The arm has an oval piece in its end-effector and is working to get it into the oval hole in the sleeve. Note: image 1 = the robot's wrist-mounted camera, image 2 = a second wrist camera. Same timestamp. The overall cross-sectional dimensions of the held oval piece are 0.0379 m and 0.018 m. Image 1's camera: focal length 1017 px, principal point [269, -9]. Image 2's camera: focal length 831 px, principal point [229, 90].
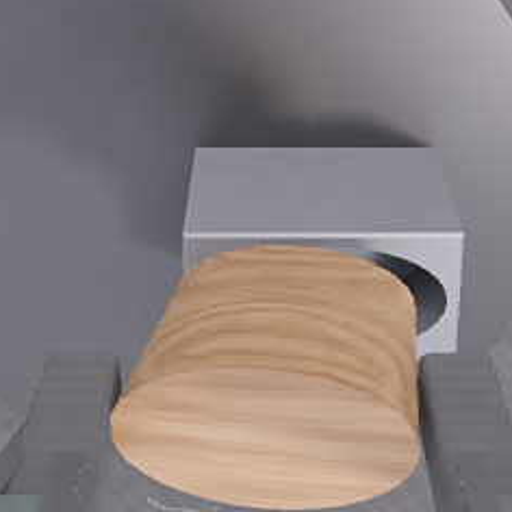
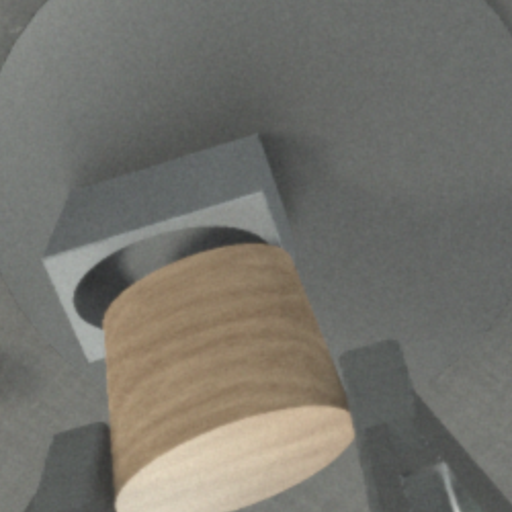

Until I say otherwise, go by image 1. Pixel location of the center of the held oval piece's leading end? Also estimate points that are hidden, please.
[294, 300]

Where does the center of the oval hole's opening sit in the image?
[322, 301]

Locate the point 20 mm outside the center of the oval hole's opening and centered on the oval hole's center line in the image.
[329, 385]

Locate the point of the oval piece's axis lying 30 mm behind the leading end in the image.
[271, 397]

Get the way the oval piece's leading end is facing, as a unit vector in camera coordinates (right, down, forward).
[0.13, -0.12, 0.98]

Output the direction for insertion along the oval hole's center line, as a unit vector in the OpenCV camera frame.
[0.00, -0.31, 0.95]

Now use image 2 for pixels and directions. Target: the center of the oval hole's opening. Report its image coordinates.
[172, 280]

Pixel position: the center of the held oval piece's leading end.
[198, 293]

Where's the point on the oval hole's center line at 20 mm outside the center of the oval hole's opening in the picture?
[164, 342]

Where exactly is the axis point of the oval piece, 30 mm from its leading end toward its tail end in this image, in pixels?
[226, 416]

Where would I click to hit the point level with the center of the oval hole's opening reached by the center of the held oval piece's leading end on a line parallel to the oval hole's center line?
[199, 284]

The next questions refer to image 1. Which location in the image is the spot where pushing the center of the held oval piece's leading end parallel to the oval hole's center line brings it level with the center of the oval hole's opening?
[294, 288]

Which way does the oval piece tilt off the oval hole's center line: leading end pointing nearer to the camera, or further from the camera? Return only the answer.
further

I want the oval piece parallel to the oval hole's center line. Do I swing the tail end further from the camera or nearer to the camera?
further

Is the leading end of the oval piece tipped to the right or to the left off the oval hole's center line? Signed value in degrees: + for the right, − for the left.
7

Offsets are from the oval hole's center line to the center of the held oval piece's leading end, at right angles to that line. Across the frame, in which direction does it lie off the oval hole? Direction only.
left

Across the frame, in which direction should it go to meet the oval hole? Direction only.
right

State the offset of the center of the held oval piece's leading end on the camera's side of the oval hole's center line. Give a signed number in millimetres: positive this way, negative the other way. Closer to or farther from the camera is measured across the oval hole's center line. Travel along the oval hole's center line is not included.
2.8

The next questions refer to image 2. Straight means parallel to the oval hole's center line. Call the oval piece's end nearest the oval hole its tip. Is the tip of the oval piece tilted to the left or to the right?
The tip is tilted to the left.

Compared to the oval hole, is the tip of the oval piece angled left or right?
Left.
